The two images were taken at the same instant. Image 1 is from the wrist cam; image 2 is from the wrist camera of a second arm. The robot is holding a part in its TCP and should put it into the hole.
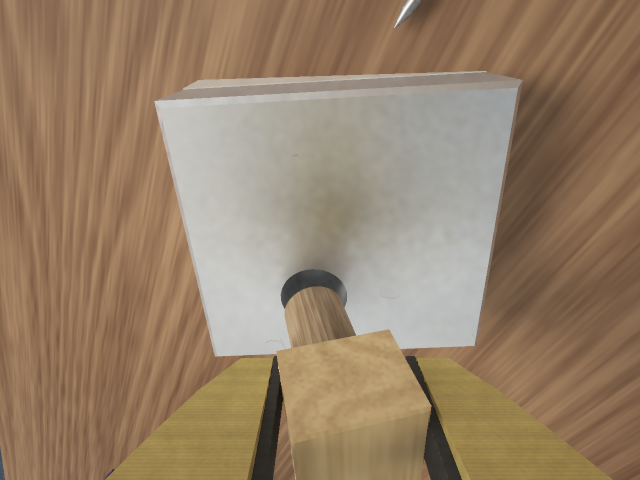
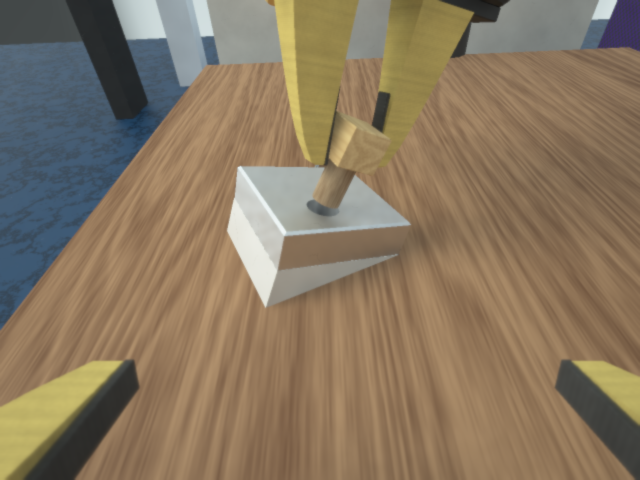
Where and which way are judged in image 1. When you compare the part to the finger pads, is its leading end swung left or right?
Left

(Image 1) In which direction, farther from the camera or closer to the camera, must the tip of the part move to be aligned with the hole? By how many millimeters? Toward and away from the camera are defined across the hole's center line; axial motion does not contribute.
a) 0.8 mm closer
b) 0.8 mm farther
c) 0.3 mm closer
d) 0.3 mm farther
a

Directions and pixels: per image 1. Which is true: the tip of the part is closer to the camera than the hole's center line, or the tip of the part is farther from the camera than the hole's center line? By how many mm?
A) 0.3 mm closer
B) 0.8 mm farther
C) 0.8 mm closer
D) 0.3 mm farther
B

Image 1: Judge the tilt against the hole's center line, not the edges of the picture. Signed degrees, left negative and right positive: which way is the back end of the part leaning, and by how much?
+12°

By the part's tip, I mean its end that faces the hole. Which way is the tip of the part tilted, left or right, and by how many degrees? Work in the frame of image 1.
Left, 12 degrees

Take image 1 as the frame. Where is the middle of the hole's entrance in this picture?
(313, 297)

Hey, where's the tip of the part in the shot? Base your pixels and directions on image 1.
(313, 310)

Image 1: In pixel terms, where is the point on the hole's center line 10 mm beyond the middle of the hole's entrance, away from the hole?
(313, 323)

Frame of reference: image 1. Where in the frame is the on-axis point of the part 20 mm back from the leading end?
(333, 372)

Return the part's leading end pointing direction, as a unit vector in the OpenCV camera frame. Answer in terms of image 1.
[-0.21, -0.46, 0.86]

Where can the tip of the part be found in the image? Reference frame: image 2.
(325, 200)

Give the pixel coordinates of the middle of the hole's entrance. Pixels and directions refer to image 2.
(323, 207)

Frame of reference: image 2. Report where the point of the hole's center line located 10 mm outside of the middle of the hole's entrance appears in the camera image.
(327, 189)

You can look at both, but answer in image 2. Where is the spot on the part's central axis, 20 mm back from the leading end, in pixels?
(343, 164)

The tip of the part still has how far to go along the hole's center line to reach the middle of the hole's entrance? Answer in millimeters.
4.4 mm

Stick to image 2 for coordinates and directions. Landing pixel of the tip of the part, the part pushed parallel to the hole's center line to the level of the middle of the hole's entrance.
(323, 208)

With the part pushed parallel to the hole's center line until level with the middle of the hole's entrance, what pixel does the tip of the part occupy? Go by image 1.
(313, 300)

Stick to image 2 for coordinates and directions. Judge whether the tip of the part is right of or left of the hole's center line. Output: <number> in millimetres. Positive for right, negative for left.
0.4

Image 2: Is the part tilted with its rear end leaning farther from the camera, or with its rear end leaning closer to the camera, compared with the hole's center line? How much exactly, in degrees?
6° farther

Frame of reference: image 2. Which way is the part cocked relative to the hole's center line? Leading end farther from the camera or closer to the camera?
Closer
